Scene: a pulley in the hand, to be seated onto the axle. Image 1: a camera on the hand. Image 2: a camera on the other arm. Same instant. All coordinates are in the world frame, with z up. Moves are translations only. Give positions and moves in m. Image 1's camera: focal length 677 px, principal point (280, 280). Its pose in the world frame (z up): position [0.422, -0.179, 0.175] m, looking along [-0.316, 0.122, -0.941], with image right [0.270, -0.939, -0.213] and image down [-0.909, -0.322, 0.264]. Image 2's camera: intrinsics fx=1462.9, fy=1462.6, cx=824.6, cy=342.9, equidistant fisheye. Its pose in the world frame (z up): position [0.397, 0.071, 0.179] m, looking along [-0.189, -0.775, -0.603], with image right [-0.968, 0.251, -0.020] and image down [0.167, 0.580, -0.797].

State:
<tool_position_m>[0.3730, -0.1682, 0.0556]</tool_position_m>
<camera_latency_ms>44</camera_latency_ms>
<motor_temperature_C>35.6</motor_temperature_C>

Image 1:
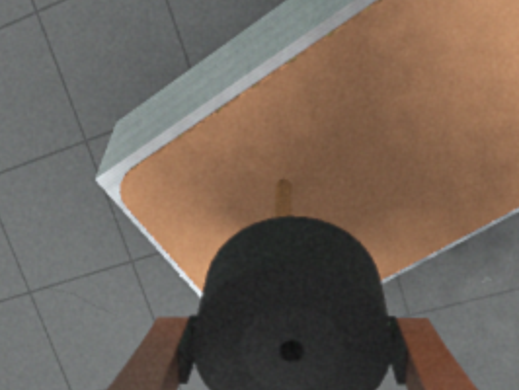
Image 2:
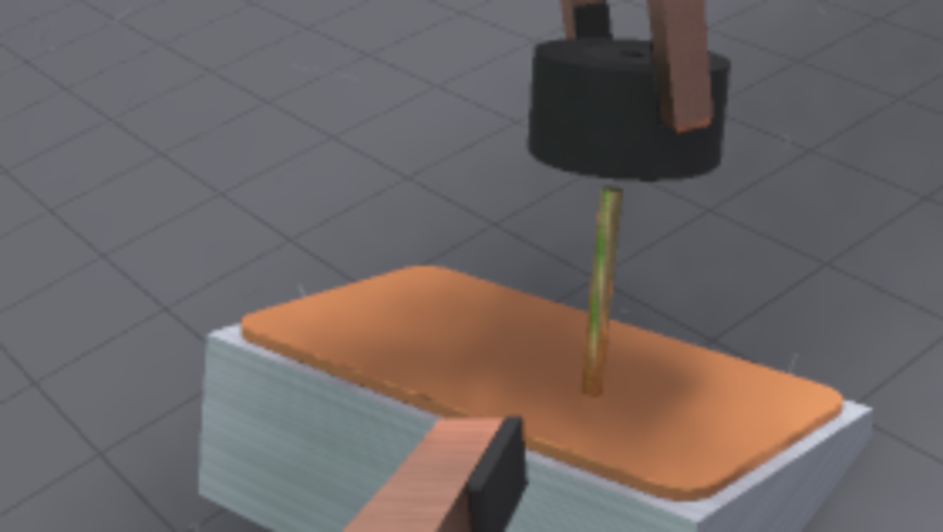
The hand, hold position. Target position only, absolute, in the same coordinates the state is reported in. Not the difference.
[0.3730, -0.1682, 0.0556]
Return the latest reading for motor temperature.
35.6 C
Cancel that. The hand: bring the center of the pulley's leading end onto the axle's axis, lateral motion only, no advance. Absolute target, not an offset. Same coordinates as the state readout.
[0.3749, -0.1654, 0.0569]
